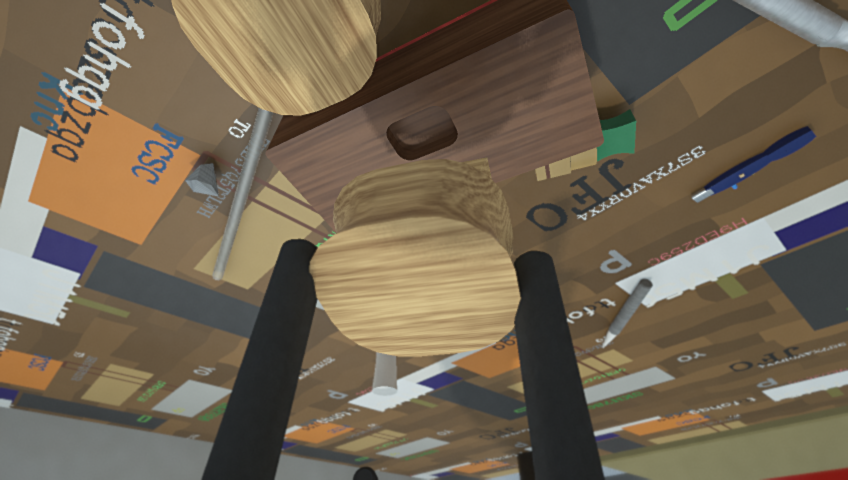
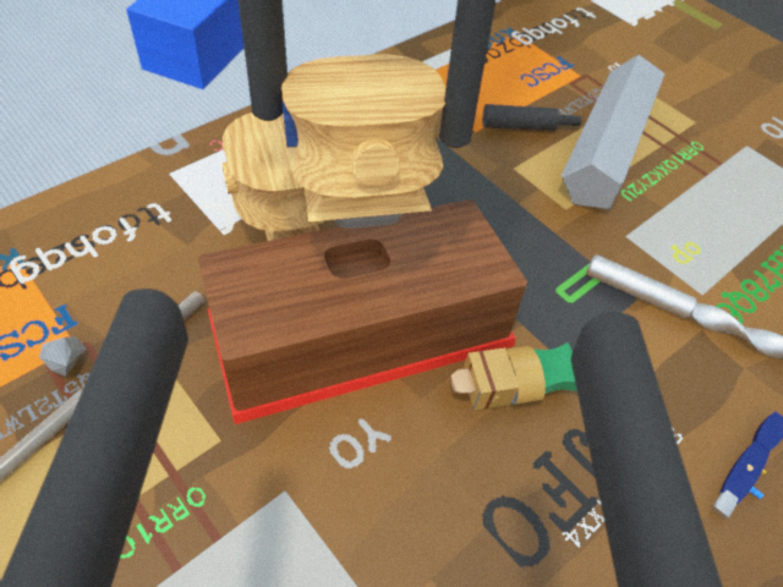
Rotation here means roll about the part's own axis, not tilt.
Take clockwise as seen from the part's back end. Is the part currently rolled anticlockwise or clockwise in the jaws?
Anticlockwise

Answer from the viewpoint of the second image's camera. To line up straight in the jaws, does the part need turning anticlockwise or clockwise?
Clockwise

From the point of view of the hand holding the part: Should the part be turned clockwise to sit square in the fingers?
Yes

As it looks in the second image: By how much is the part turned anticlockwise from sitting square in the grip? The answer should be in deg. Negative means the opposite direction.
+18
